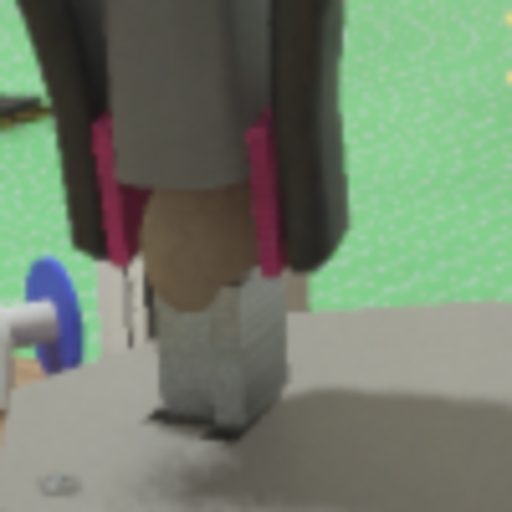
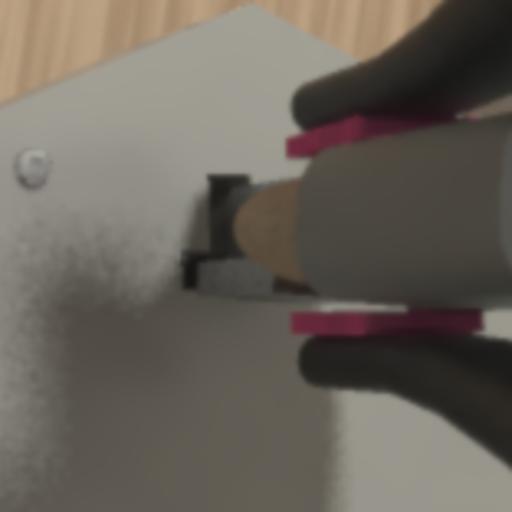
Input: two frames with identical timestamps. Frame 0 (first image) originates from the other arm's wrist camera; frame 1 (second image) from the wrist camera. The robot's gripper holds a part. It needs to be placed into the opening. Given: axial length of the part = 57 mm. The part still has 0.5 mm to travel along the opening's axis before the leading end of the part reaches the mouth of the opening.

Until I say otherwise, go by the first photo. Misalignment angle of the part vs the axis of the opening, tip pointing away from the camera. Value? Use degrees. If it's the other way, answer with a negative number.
3
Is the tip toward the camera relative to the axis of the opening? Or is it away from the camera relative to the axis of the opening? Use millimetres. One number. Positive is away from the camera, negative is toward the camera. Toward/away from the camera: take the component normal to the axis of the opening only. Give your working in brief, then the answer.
The first photo: tip at (218, 413), opening at (203, 418)
The second photo: tip at (240, 245), opening at (230, 232)
Let g be the gap along the axis, d the offset away from the first photo's camera, and s the offset to the right in the first photo
s ≈ 1.7 mm
In the first photo it looks 0.5 mm out along the axis: 0.94 g + 0.34 d = 0.5
In the second photo it looks 0.8 mm out along the axis: 0.54 g + 0.82 d + 0.21 s = 0.8
Solving: g = 0.4 mm, d = 0.2 mm
Final answer: 0.2
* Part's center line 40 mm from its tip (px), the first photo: (200, 61)
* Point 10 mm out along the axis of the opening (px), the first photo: (199, 332)
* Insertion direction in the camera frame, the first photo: [0.07, 0.98, 0.17]
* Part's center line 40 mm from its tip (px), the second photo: (476, 221)
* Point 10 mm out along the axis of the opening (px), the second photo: (283, 225)
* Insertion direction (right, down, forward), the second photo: [-0.37, 0.05, 0.93]
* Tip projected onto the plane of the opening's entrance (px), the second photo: (237, 246)
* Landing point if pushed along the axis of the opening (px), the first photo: (218, 416)
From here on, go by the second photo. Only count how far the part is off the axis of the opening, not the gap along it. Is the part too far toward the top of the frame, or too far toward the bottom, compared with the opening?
Too far toward the bottom
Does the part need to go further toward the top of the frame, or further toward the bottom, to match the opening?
Further toward the top
